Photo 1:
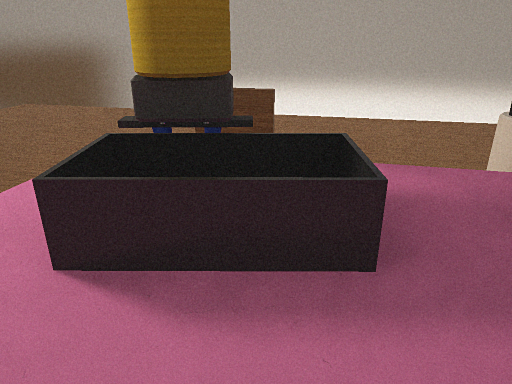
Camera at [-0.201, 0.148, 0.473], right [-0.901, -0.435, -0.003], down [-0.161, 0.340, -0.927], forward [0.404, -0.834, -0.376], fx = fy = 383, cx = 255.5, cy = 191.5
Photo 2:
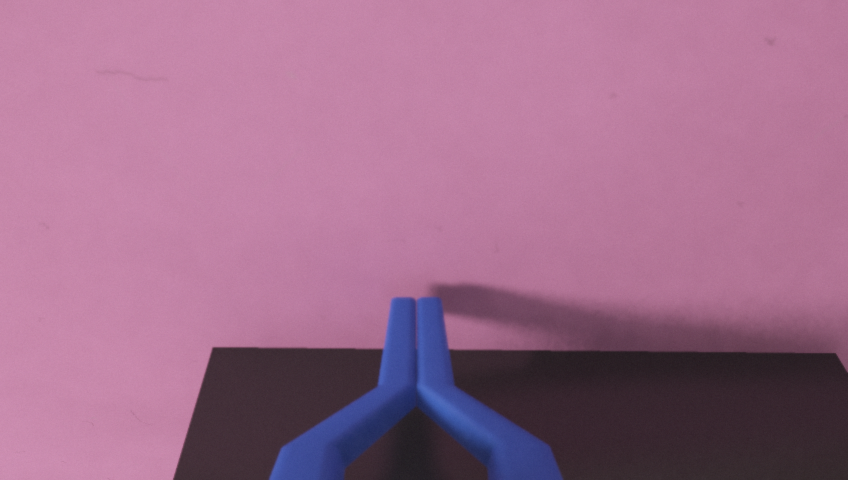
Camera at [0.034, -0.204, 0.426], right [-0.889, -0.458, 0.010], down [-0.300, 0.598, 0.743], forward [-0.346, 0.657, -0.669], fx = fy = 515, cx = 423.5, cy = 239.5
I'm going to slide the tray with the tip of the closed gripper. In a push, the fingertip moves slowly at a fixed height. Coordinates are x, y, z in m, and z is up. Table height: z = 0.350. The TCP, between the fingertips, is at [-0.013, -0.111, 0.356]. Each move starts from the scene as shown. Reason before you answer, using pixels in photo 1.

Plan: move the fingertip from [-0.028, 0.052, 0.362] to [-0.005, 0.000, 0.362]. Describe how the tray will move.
Center of mass: [221, 202]
Path: [28, 276] to [80, 225]
Looking along the push, its line passes 0.088 m left of the center of mass.
Pushing on the left turns it clockwise.
Answer: It slides, and turns clockwise by about 20° (seen from above).

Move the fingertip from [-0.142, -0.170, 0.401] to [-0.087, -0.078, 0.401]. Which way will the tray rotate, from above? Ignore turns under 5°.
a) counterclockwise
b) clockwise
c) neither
Center of mass: [221, 202]
Path: [359, 130] to [249, 150]
Looking along the push, its line passes 0.004 m right of the center of mass.
The fingertip meets that side 56° from head-on, so it slides along it, and the force ends up left of the center of mass.
That turns it clockwise.
Answer: b

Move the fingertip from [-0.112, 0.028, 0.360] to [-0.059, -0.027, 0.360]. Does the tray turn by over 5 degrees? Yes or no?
Center of mass: [221, 202]
Path: [195, 298] to [175, 227]
Looking along the push, its line passes 0.032 m left of the center of mass.
Pushing on the left turns it clockwise.
Answer: Yes
